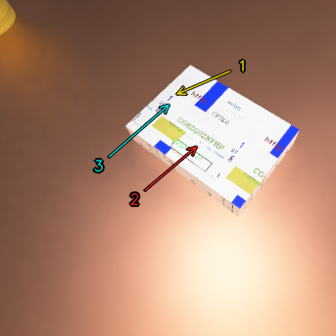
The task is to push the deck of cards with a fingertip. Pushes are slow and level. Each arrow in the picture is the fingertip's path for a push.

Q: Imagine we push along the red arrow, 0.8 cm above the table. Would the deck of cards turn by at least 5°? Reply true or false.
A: false
